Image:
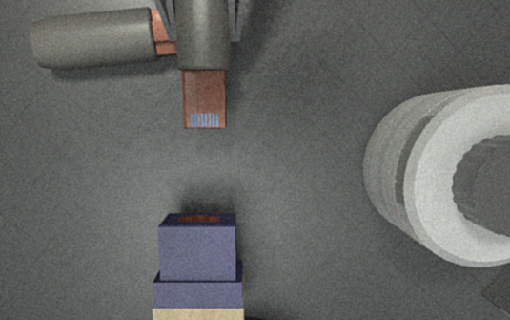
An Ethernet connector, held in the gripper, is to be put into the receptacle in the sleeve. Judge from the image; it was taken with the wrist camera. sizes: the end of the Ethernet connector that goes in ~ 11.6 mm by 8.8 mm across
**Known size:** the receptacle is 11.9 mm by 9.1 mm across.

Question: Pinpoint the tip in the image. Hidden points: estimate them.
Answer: (205, 128)
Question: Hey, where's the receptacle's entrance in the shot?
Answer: (199, 218)
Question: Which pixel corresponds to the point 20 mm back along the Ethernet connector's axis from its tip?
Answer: (203, 50)
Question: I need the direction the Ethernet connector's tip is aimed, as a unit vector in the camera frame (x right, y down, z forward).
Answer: [0.00, 0.95, 0.32]
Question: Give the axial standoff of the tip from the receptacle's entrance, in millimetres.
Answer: 25.9
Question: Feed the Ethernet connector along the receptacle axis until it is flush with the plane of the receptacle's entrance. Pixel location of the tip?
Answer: (207, 218)
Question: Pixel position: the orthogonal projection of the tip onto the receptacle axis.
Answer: (196, 128)
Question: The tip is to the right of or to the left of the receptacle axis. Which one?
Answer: right
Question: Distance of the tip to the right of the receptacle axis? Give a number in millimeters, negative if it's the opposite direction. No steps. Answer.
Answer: 2.5
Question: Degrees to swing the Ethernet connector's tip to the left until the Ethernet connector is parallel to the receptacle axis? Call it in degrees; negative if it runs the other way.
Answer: 0
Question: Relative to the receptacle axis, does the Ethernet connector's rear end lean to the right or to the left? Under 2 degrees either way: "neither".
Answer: neither
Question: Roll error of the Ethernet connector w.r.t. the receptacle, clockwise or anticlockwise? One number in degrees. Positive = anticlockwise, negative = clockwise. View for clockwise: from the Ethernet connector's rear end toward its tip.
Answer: -2
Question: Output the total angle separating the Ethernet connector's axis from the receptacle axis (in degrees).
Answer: 0
